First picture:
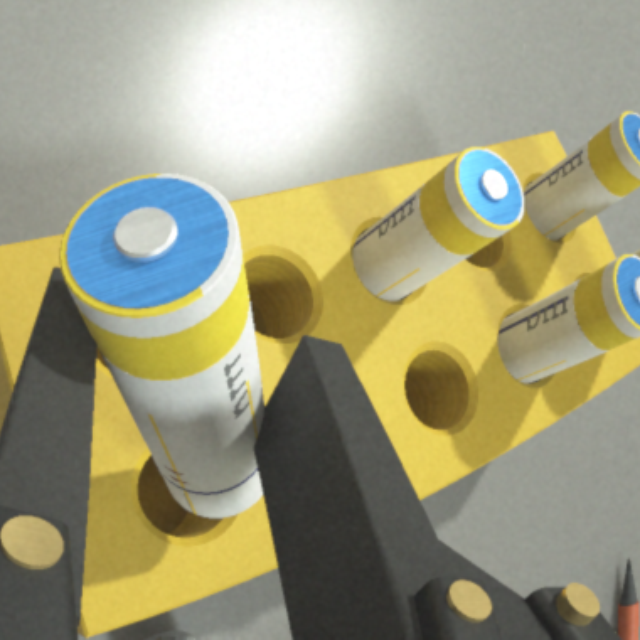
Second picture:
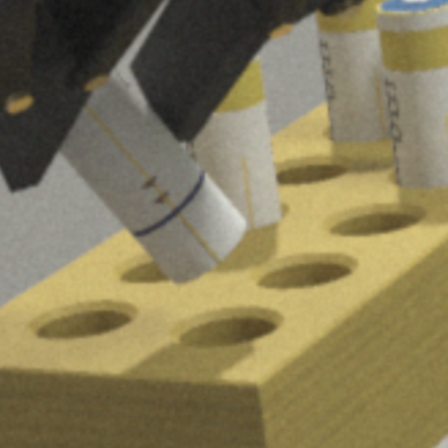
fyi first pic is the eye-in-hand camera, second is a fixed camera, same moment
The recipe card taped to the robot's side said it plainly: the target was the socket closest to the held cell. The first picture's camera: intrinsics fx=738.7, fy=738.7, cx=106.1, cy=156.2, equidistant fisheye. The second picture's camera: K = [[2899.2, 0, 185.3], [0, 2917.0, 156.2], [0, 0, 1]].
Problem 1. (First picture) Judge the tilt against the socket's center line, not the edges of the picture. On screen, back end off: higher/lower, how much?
Higher, 21°
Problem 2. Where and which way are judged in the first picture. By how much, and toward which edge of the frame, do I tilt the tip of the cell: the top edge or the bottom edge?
21° toward the top edge
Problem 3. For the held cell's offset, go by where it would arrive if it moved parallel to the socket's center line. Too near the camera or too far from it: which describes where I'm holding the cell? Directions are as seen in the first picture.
Too far from it.
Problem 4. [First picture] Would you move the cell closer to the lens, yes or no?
Yes
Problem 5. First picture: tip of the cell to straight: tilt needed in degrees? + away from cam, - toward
-23°
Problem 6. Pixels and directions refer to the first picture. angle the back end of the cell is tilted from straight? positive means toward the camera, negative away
+23°
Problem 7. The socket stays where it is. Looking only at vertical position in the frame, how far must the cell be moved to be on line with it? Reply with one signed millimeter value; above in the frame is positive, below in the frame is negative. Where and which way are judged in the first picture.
-2 mm
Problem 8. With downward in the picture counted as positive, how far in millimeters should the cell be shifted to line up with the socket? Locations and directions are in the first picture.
+2 mm
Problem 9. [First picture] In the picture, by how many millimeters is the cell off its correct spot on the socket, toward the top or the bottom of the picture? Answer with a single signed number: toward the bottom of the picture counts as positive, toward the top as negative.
-2 mm
